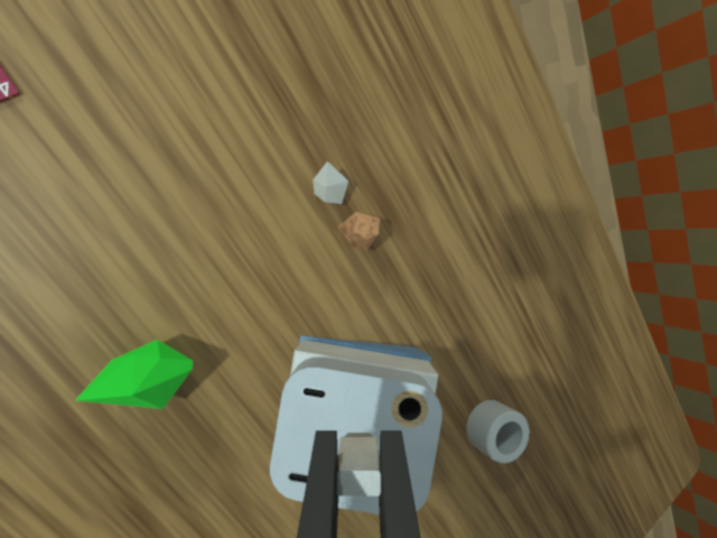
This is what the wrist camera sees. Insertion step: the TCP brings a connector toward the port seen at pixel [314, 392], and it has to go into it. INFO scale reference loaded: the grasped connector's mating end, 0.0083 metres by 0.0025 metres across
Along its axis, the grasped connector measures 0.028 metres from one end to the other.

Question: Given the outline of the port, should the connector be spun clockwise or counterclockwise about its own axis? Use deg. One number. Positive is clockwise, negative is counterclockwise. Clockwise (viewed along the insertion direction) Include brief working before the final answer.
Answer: Across its tip, its midline runs from x=344, y=436 to x=372, y=436
Matched to the port, that would run from x=345, y=434 to x=372, y=438
So it's rolled about 10° counterclockwise
Final answer: 10
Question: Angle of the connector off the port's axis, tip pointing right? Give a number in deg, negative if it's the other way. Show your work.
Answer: Tip at x=358, y=436
20 mm back along its center line: x=358, y=468
If it were straight, that would be at x=358, y=468
The difference has a component of 0.0 px left
At about 3.99 px/mm, that's 0.0 / 3.99 = 0.0 mm
Its tail end leans asin(0.0 / 20) = 0° that way
Final answer: 0
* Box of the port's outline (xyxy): [302, 387, 325, 397]
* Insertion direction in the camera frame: [0.00, -0.02, 1.00]
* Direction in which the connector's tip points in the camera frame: [0.00, -0.02, 1.00]
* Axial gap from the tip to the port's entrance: 35.3 mm
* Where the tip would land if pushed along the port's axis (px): x=358, y=399
